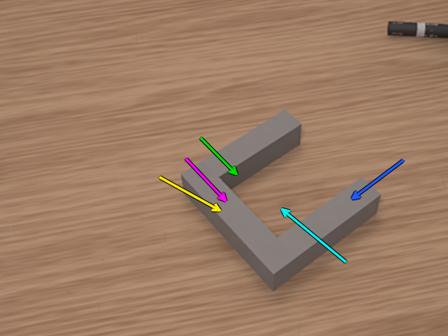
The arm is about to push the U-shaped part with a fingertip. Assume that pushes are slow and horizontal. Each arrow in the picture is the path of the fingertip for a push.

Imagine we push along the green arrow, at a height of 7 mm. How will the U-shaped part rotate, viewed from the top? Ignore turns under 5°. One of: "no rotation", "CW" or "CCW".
no rotation
